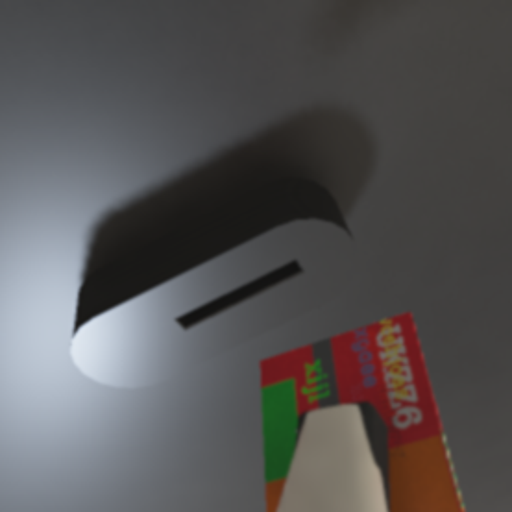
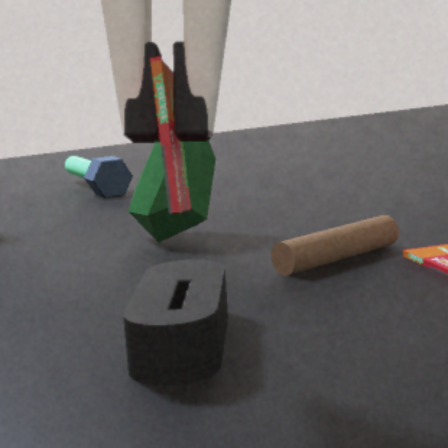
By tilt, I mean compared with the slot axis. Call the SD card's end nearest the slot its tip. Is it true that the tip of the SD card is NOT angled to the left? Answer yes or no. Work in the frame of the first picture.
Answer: yes
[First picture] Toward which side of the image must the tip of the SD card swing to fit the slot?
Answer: Left
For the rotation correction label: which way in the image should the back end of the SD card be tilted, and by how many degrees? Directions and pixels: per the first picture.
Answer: Right, 8°
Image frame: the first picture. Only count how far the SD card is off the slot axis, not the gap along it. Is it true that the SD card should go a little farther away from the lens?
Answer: Yes
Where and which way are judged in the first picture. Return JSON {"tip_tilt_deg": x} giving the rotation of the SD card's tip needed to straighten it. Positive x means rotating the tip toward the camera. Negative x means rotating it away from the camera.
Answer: {"tip_tilt_deg": -6}
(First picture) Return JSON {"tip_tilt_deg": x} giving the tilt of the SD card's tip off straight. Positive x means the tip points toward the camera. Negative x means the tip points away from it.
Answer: {"tip_tilt_deg": 6}
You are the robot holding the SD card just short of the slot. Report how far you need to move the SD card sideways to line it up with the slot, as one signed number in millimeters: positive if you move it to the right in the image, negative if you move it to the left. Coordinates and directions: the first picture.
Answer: -13.4 mm
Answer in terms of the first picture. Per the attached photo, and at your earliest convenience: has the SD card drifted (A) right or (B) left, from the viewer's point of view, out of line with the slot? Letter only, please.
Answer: A
